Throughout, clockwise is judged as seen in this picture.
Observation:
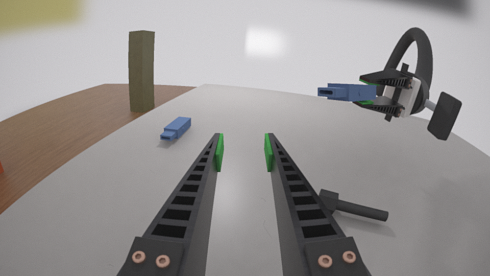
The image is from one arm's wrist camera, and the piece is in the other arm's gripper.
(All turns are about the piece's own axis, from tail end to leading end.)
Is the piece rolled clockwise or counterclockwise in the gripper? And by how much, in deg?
counterclockwise, 18°
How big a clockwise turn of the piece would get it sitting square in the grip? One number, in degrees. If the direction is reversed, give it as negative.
18
